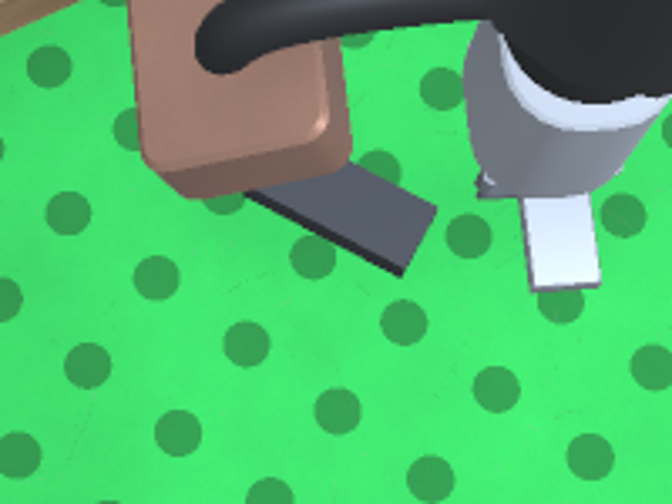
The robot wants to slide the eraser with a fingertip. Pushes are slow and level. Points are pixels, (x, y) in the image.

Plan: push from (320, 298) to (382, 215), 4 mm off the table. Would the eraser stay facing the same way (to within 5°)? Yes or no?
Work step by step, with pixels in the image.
In the image, it goes mostly up.
The center of mass is at (339, 201).
The push's line passes right of the center of mass.
Pushing up, right of the center of mass, turns it counterclockwise.
Answer: No
